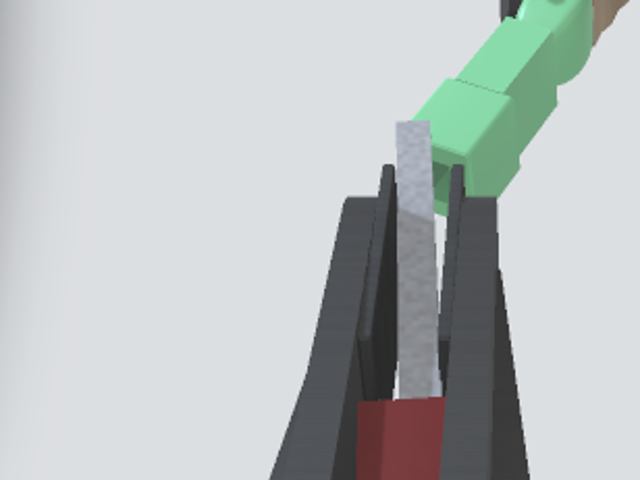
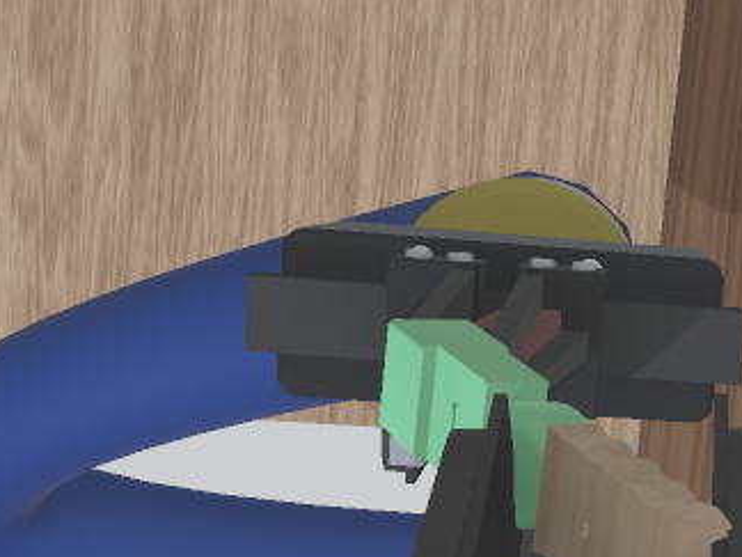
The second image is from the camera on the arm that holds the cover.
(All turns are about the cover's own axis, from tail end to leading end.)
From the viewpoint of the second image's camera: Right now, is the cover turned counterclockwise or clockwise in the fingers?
clockwise

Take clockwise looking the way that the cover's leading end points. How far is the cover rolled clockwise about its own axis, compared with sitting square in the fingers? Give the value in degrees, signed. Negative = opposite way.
+9.9

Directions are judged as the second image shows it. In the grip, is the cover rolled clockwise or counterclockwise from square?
clockwise

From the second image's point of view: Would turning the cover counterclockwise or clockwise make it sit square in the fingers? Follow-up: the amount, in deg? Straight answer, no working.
9.9° counterclockwise
